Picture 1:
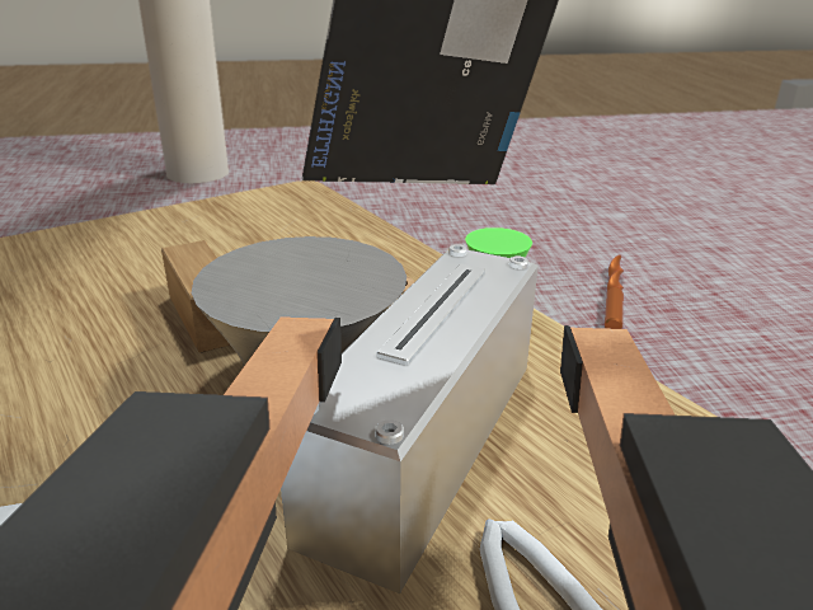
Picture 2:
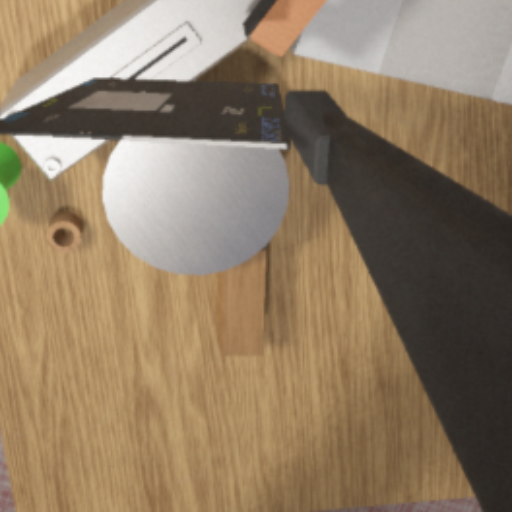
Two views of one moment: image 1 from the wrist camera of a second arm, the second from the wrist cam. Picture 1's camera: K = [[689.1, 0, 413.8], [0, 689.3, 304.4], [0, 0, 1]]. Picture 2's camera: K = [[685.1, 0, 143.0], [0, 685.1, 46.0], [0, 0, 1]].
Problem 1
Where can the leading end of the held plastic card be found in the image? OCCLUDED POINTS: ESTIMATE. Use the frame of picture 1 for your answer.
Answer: [406, 182]
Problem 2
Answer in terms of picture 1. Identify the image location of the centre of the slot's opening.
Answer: [437, 305]
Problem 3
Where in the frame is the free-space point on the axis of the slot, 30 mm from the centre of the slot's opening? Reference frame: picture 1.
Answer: [440, 212]
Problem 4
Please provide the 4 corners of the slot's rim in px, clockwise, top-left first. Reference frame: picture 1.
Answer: [465, 269], [471, 270], [401, 349], [395, 347]
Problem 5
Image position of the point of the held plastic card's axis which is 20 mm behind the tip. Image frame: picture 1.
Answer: [427, 103]
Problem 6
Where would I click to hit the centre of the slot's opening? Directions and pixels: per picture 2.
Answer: [125, 82]
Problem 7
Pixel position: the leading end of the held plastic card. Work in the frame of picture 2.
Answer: [184, 81]
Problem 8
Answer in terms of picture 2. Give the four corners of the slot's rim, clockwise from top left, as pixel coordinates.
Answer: [65, 123], [183, 36], [187, 41], [68, 127]
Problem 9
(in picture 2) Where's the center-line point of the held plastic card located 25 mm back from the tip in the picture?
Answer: [173, 92]
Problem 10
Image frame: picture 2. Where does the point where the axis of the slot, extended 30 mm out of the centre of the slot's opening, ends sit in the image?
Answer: [122, 110]
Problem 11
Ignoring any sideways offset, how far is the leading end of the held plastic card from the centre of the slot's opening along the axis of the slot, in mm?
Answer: 46 mm
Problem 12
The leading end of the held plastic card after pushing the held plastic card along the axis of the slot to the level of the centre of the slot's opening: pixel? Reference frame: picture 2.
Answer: [177, 44]
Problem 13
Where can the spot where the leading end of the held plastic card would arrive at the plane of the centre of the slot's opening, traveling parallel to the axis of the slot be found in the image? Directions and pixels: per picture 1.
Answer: [404, 342]
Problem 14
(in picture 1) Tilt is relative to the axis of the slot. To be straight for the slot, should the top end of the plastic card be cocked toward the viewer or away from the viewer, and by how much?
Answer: Away from the viewer, 4.3°
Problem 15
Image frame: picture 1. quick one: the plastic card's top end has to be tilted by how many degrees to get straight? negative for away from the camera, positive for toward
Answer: -4.3°
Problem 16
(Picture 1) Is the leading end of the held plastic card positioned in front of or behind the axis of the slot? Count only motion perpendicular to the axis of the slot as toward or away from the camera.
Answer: In front
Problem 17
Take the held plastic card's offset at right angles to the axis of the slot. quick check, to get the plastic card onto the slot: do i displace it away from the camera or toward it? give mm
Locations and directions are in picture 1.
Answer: away from the camera, 22 mm
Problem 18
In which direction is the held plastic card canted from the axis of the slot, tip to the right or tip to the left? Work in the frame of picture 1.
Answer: Left
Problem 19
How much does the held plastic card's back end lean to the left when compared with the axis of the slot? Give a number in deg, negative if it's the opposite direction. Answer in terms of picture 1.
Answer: -13.6
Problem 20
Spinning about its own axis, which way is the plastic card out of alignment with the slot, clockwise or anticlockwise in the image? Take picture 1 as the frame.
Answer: It's out clockwise.
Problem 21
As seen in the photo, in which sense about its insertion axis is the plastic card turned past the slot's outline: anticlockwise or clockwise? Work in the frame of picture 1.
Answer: clockwise
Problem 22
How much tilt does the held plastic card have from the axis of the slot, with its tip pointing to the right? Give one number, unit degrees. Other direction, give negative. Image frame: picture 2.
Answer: 9.3
